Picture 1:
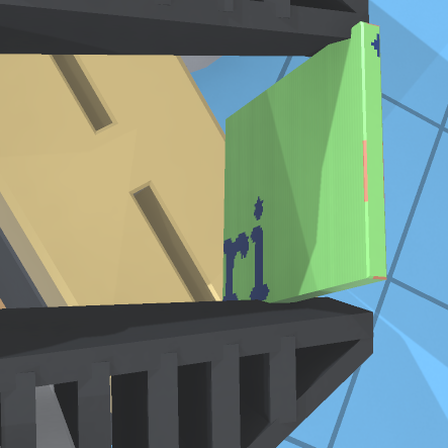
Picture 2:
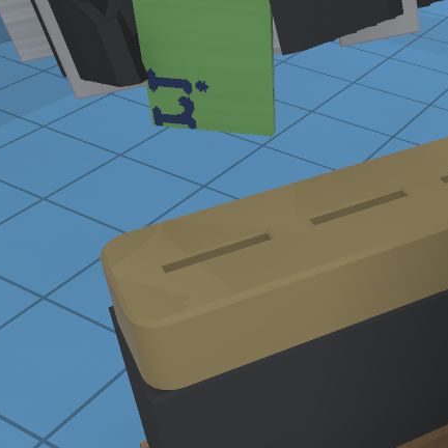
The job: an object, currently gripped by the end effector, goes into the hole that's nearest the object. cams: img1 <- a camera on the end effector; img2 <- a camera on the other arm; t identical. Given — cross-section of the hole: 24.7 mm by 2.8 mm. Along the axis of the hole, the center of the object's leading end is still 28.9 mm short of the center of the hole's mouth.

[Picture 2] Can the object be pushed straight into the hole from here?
Not yet. Tilt the object's back end 6 degrees away from the camera, pivoting on its leading end. Roll it 34 degrees counterclockwise, as seen from its back end. Move the object 3 mm left and 1 mm toward the camera. Then guide it straight in.
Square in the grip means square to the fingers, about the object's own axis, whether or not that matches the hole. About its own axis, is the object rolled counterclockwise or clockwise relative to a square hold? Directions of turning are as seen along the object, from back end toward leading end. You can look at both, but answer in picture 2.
Clockwise
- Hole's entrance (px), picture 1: [183, 260]
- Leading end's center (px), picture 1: [231, 215]
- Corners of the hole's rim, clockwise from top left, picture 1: [133, 193], [149, 184], [232, 326], [216, 336]
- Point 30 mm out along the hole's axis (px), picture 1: [250, 236]
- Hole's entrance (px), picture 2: [217, 250]
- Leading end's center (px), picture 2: [214, 128]
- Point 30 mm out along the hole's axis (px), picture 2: [198, 128]
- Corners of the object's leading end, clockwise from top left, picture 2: [155, 120], [275, 130], [273, 137], [152, 126]
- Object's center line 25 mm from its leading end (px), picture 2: [202, 6]
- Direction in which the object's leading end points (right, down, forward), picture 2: [-0.02, 0.68, 0.73]
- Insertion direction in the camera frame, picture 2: [0.03, 0.75, 0.66]
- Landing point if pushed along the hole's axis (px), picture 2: [230, 245]
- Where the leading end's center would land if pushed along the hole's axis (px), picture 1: [170, 243]
